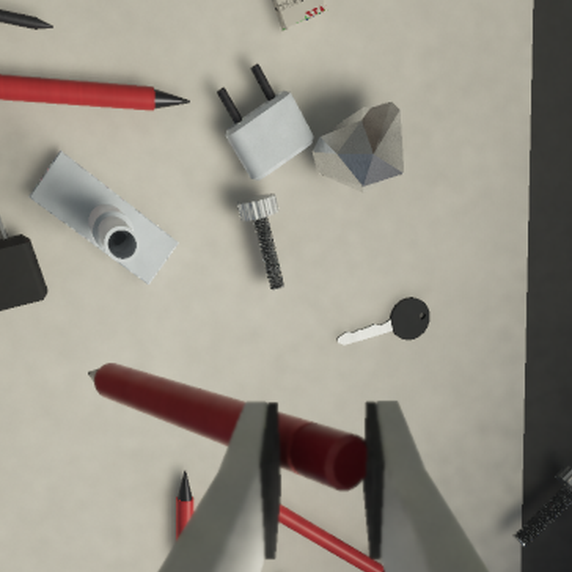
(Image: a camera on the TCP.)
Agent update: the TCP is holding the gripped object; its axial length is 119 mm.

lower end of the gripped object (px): (89, 373)
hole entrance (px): (122, 244)
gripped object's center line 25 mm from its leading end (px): (124, 385)
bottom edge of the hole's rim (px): (123, 258)
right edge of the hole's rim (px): (136, 244)
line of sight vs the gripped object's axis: 22 degrees
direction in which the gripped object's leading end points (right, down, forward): [-0.59, -0.22, 0.77]

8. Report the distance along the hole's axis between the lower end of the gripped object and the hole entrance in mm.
Can't tell exactly when looking along the axis: probably 60 to 91 mm. A look from the side would settle it.
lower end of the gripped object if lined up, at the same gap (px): (146, 278)
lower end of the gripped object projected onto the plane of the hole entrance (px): (79, 316)

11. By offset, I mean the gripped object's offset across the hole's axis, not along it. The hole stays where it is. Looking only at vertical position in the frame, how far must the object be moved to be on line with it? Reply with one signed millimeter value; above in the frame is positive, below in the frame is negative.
+26.0 mm

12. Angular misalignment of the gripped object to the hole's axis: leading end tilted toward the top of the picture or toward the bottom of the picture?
down

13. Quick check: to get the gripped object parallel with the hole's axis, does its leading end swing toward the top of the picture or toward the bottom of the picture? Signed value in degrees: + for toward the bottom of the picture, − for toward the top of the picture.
-6
